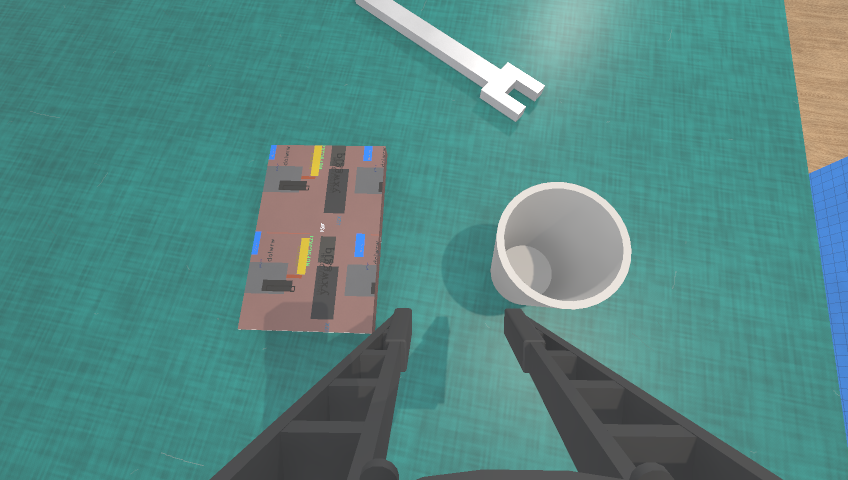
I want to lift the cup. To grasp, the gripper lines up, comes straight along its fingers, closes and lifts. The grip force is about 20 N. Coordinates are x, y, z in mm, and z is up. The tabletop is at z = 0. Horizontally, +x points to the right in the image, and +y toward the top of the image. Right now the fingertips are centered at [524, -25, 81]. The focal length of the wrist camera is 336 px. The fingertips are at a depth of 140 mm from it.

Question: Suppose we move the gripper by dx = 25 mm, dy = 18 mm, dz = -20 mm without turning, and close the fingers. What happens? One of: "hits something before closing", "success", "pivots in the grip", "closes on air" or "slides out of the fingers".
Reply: hits something before closing

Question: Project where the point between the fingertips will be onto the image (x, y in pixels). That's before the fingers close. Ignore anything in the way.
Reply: [504, 285]

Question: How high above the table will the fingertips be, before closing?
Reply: 61 mm

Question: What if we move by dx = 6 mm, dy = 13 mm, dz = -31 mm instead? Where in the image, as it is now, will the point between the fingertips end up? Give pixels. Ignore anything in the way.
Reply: [464, 299]

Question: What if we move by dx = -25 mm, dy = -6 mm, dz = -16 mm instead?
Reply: [401, 337]

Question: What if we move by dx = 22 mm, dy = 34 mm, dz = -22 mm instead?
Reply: [496, 254]

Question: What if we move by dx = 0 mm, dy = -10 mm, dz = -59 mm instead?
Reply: [451, 343]
